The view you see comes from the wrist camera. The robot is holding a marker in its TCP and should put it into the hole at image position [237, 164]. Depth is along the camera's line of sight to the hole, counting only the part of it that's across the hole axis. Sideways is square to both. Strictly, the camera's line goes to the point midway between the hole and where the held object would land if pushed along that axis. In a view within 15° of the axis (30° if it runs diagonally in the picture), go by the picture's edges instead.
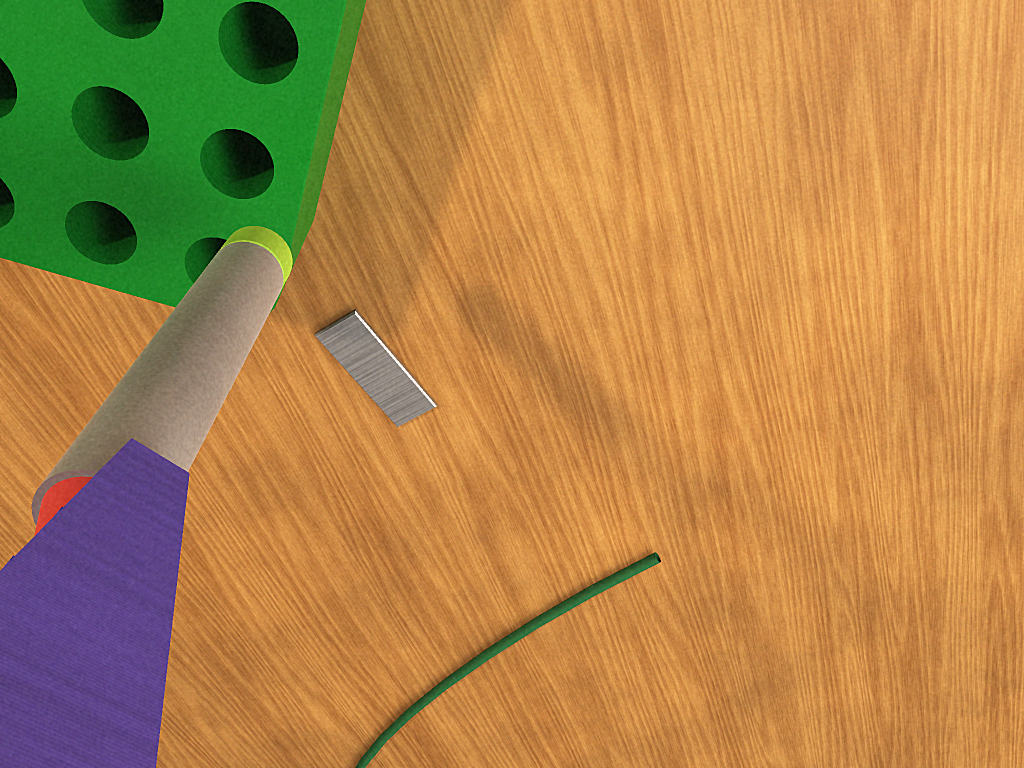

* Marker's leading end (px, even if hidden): (259, 256)
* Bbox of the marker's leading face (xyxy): [229, 229, 288, 283]
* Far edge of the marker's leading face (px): (245, 278)
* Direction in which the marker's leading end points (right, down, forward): [-0.04, -0.48, 0.88]
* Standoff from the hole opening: 27.2 mm
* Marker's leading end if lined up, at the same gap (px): (203, 212)
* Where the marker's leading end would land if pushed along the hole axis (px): (286, 205)

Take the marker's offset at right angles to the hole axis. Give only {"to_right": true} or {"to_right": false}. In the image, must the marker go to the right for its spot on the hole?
{"to_right": false}

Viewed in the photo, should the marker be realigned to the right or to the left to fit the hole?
Left

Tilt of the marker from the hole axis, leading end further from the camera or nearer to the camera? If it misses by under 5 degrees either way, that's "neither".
Further

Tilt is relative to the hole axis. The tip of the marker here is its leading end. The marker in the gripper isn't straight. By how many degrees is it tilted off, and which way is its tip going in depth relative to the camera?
6°, tip away from the camera

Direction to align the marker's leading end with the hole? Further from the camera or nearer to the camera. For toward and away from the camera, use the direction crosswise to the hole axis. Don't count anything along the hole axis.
Nearer
